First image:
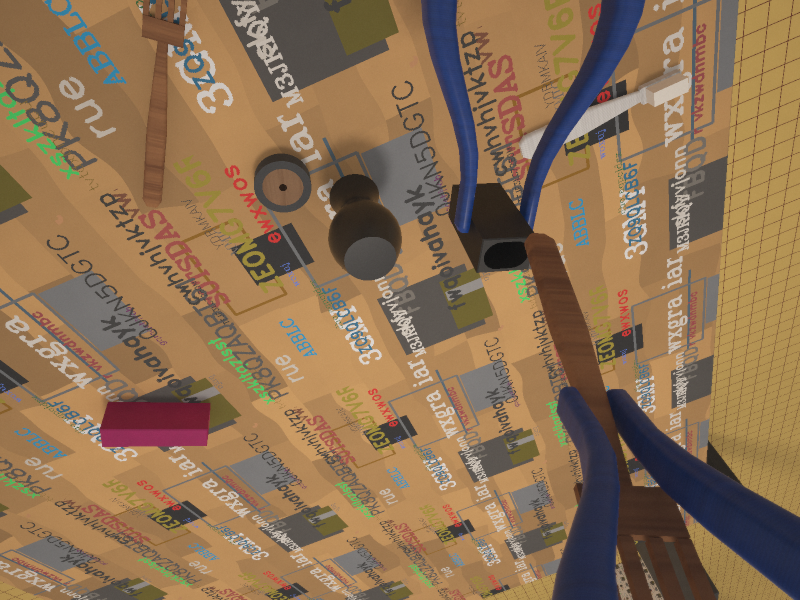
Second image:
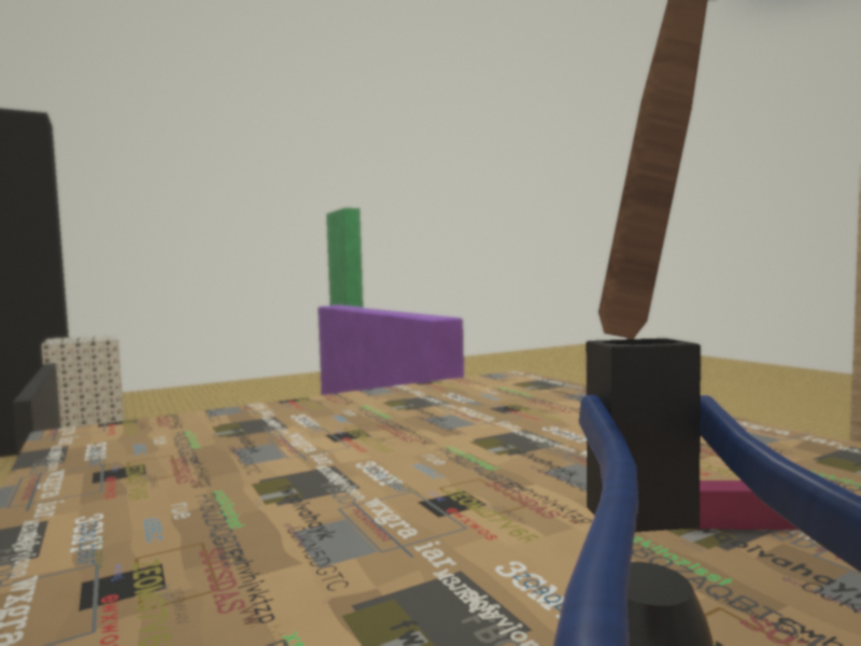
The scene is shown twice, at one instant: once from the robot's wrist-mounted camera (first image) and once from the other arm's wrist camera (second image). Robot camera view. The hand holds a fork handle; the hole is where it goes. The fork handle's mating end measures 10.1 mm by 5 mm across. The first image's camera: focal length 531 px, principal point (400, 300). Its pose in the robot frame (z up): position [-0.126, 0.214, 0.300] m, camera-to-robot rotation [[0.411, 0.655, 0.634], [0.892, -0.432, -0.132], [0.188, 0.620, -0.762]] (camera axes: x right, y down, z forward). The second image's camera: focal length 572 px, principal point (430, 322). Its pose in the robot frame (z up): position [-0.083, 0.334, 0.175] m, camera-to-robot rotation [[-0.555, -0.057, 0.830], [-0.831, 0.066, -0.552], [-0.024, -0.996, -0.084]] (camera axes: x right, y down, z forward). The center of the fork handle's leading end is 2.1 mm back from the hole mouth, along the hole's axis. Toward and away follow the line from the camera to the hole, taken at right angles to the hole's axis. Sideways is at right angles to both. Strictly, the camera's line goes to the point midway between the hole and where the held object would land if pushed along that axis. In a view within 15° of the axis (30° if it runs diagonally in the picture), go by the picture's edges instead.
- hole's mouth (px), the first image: (506, 255)
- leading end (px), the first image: (537, 237)
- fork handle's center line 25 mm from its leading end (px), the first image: (552, 282)
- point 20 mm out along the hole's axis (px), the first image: (527, 291)
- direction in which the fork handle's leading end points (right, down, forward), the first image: [0.02, -0.63, 0.78]
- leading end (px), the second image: (618, 336)
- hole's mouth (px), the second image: (640, 341)
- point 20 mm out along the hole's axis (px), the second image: (640, 248)
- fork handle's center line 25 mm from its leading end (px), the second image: (644, 212)
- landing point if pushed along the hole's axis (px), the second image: (618, 347)
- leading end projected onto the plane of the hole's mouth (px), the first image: (535, 233)
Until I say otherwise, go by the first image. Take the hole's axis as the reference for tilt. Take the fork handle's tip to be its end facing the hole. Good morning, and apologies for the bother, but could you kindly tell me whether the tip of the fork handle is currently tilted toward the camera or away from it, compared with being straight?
Away
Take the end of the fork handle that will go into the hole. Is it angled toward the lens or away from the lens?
Away from the lens
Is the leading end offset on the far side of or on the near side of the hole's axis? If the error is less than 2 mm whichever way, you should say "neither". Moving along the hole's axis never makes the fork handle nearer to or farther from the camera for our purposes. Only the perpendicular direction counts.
neither
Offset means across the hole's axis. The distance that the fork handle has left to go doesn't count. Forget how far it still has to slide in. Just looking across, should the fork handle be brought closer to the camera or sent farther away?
farther away
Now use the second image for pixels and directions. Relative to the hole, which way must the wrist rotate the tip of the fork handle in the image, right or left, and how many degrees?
Right, 11 degrees
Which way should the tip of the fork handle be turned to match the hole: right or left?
Right
